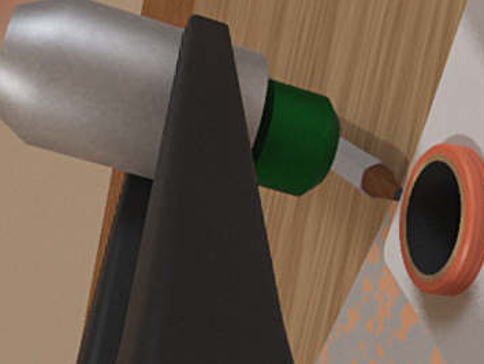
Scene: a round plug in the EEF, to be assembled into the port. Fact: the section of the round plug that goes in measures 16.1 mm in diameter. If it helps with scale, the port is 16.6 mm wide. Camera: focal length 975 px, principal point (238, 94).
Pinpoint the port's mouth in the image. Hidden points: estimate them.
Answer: (432, 217)

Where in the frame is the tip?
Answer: (324, 150)

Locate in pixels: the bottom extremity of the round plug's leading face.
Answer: (315, 185)

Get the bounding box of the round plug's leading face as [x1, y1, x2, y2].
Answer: [310, 115, 340, 185]

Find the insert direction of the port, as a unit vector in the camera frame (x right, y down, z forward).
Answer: [0.95, 0.15, 0.27]

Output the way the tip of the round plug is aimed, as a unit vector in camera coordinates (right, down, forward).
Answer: [0.93, 0.28, 0.22]

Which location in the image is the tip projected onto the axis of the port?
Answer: (350, 206)

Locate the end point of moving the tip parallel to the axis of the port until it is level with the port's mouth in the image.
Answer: (400, 161)

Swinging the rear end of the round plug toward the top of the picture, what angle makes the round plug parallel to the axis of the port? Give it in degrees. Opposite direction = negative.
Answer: -8

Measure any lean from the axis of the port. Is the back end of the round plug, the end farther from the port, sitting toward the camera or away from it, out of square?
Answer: Away from it

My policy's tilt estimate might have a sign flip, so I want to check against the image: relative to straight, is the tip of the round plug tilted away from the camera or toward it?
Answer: The tip is tilted toward the camera.

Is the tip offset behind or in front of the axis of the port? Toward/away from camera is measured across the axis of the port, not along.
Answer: Behind

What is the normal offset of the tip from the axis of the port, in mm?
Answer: 14.9 mm
